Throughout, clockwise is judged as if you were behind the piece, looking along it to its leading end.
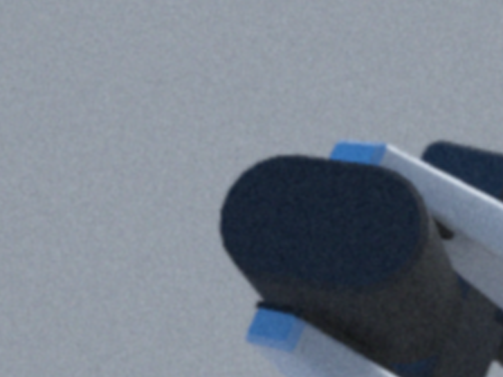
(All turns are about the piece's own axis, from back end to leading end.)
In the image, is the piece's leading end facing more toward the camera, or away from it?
toward

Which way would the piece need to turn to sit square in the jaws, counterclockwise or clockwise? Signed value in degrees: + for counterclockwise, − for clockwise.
12
